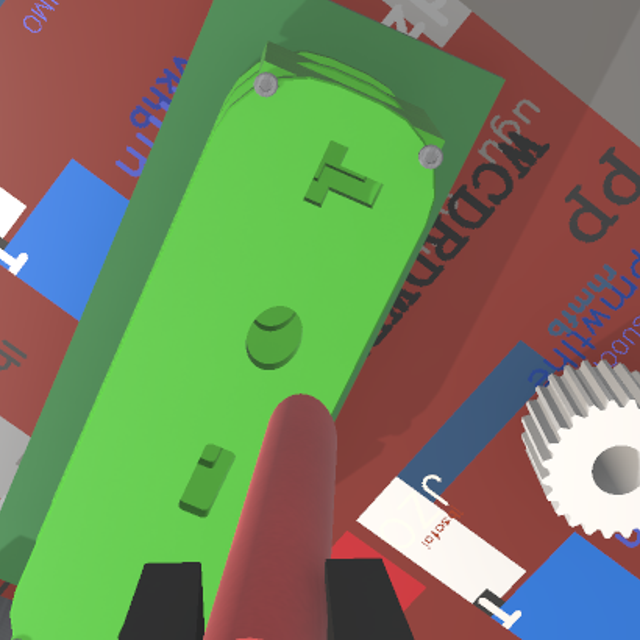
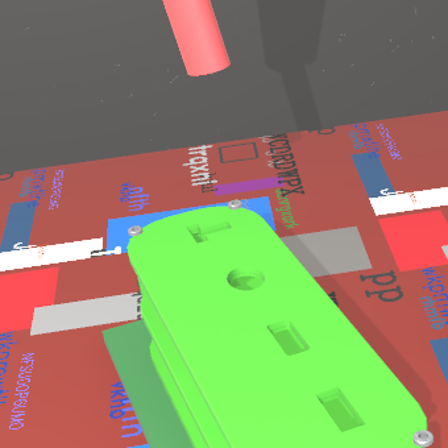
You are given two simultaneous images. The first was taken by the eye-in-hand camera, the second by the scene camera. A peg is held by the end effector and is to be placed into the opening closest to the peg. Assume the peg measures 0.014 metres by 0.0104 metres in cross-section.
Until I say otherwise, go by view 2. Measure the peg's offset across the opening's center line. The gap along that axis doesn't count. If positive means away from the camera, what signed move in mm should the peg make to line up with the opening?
-9.3 mm

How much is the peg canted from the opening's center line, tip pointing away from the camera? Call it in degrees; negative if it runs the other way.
-7

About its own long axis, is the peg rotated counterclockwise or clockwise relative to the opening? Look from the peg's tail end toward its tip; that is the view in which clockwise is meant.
Counterclockwise

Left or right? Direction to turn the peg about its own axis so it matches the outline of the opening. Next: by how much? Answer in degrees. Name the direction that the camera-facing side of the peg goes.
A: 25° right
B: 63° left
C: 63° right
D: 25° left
D

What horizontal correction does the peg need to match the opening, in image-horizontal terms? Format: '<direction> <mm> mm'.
right 1.3 mm

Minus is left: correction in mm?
1.3 mm
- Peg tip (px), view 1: [301, 440]
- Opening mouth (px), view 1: [274, 338]
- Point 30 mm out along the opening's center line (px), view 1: [272, 401]
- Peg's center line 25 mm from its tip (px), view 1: [292, 494]
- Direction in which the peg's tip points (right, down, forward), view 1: [0.09, -0.07, 0.99]
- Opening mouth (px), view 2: [245, 278]
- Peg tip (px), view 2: [209, 68]
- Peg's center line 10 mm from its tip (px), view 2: [197, 32]
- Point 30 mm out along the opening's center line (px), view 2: [231, 186]
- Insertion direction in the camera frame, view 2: [0.09, 0.83, 0.55]
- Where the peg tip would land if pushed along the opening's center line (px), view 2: [239, 263]
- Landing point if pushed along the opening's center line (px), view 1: [298, 300]

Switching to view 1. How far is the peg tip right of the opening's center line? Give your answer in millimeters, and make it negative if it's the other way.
4.7

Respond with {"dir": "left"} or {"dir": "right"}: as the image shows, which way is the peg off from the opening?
{"dir": "right"}
